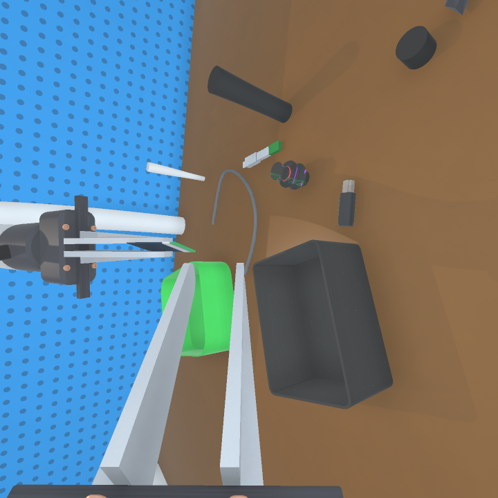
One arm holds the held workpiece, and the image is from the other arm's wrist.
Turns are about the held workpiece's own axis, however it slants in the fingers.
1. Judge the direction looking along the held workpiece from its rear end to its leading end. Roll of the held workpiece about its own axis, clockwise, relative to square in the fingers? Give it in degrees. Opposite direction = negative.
-15.7
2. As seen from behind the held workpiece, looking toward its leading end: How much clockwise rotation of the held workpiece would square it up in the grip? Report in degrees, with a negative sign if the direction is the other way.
+15.7
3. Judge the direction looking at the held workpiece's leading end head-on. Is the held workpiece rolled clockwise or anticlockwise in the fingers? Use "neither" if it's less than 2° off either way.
Clockwise
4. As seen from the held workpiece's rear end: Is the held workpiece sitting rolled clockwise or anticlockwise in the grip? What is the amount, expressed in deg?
Anticlockwise, 15.7°
